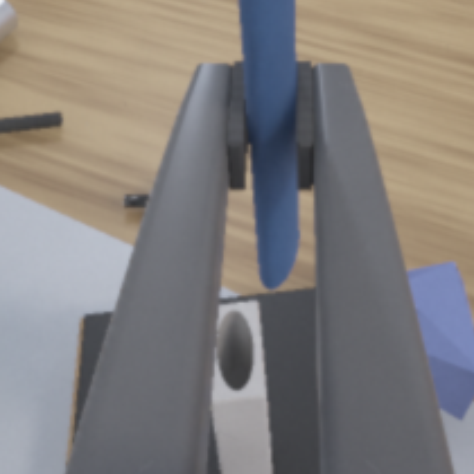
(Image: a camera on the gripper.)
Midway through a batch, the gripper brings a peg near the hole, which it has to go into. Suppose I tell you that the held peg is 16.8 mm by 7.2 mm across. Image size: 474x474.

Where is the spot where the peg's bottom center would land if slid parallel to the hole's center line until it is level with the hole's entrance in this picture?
(283, 334)

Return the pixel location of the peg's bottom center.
(279, 249)

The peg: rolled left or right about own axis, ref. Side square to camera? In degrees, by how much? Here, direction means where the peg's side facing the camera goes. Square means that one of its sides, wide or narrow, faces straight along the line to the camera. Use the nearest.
left, 15°

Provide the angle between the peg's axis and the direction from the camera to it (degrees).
32°

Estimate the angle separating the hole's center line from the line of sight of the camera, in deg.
29°

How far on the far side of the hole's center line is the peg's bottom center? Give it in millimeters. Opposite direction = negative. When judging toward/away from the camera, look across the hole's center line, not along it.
2

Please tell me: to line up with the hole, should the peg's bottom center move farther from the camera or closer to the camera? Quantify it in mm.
closer, 2 mm

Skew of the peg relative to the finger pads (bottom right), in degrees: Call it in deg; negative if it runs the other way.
1

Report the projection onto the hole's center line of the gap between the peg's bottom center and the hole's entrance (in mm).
30 mm

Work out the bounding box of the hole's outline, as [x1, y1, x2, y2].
[216, 310, 254, 390]

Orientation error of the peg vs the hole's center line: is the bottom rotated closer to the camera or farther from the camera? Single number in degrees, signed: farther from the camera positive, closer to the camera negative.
2

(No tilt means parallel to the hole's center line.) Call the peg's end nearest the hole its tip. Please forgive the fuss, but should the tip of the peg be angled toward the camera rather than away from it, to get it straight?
Yes

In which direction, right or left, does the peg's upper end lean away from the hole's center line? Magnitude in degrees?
0°

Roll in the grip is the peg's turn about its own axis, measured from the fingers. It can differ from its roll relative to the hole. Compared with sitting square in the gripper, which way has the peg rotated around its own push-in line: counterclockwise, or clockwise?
It has rotated clockwise, by 11 degrees.

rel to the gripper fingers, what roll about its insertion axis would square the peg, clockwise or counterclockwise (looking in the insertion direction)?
counterclockwise

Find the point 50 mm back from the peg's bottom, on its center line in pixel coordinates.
(270, 64)

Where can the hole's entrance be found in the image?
(235, 348)

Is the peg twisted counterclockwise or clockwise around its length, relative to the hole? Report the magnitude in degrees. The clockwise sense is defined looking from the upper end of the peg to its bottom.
clockwise, 18°

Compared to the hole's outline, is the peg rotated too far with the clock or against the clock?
with
